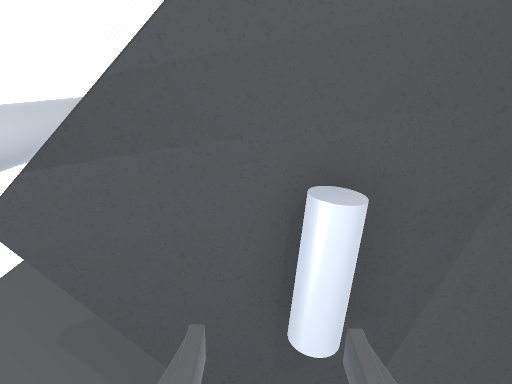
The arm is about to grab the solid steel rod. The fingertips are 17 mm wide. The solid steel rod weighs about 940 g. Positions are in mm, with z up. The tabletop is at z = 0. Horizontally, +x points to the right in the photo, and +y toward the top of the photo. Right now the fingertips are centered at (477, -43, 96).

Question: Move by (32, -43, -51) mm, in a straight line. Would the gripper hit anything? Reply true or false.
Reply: false

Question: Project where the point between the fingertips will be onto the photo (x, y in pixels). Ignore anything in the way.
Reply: (321, 340)

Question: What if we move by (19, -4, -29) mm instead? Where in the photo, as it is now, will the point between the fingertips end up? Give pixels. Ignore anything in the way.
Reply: (308, 310)

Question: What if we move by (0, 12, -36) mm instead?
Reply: (272, 276)

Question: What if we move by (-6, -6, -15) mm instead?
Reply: (260, 331)

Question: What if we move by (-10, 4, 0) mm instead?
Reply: (253, 336)

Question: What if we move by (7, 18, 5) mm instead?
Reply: (292, 317)

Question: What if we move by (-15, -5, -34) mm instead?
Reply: (245, 305)
